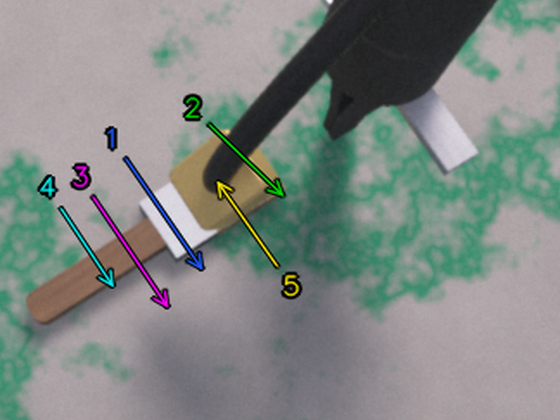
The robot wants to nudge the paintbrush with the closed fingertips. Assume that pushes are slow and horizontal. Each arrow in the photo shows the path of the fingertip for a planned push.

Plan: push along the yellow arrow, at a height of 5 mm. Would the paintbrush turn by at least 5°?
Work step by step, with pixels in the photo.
The push goes from [277, 266] to [218, 182].
In the photo, it goes mostly up.
The center of mass is at [165, 228].
The push's line passes right of the center of mass.
Pushing up, right of the center of mass, turns it counterclockwise.
Answer: Yes
